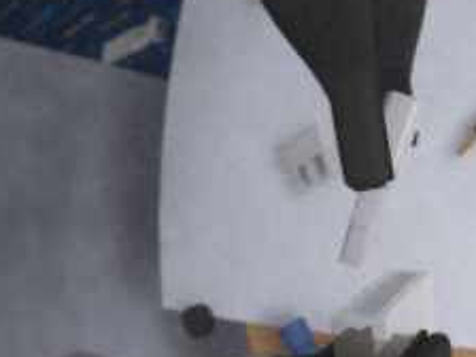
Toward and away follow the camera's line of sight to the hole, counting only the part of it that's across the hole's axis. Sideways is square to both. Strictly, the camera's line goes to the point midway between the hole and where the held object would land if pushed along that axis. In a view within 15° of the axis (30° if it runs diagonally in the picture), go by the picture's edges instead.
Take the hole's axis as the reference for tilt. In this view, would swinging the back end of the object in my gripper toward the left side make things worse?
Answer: No
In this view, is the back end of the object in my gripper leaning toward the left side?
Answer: No
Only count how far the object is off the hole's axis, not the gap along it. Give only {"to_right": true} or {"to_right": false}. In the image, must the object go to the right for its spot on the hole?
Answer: {"to_right": true}
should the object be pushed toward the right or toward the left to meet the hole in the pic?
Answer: toward the right
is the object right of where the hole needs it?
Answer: no
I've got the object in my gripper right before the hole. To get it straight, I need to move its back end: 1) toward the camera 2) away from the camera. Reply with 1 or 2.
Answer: 1
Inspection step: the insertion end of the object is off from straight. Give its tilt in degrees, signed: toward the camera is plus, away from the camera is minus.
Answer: 3.0°
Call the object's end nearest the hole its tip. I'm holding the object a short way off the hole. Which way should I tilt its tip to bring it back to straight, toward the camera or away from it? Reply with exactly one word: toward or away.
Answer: away
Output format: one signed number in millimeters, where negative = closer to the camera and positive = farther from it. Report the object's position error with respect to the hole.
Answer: 4.0
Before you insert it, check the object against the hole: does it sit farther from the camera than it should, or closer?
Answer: Farther
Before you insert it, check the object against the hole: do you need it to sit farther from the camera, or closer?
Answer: Closer
